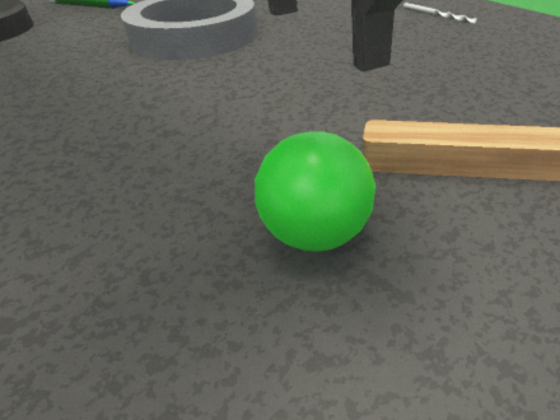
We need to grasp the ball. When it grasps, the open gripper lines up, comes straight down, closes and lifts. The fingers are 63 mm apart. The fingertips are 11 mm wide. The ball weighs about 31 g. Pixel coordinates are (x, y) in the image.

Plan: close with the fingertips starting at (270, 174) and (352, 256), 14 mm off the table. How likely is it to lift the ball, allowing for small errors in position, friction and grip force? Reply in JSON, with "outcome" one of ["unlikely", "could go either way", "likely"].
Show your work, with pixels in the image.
Way in: clear.
The fingers overlap it by 33 mm from their tips.
Width at the pads: 46 mm
Once gripped, the pads press on it head-on.
Weight: about 31 g
Center of mass: (315, 191), 4 mm horizontally from the middle of where it's gripped
The pads can hold that.
Answer: {"outcome": "likely"}
